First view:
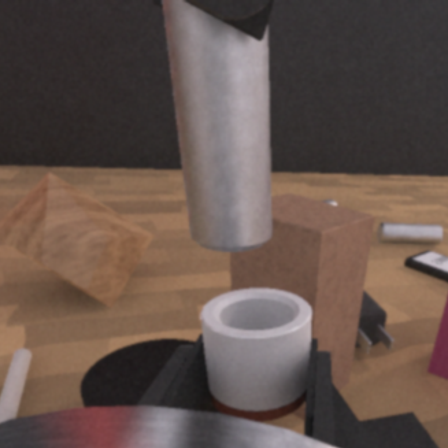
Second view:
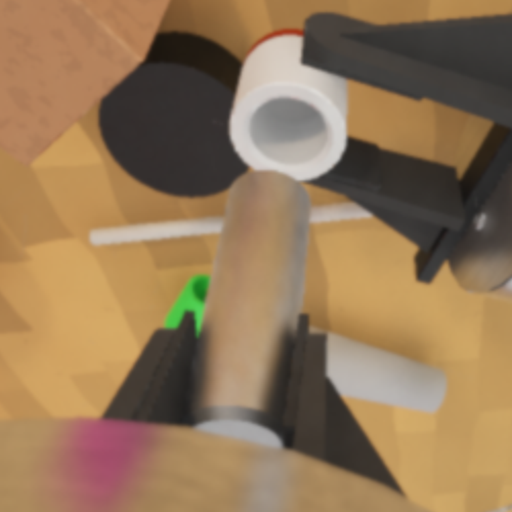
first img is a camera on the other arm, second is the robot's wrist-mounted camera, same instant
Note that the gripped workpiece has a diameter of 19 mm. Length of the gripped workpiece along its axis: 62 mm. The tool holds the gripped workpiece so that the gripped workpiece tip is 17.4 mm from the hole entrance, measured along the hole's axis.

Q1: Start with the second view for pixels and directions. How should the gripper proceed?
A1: Shift the gripped workpiece 2.0 mm right and 5.3 mm to the near side. Then guide it straight in.
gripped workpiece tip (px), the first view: (232, 241)
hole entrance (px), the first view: (257, 309)
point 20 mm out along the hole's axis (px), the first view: (254, 233)
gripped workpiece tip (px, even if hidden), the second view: (270, 198)
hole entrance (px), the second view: (288, 136)
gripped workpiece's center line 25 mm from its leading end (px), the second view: (258, 277)
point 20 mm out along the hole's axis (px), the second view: (281, 189)
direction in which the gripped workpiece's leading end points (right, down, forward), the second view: [0.02, -0.77, 0.63]
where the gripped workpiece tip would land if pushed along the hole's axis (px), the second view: (277, 152)
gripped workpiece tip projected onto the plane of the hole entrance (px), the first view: (236, 306)
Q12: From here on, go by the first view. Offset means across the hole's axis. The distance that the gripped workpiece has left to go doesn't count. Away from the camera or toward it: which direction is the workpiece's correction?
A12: Toward the camera.
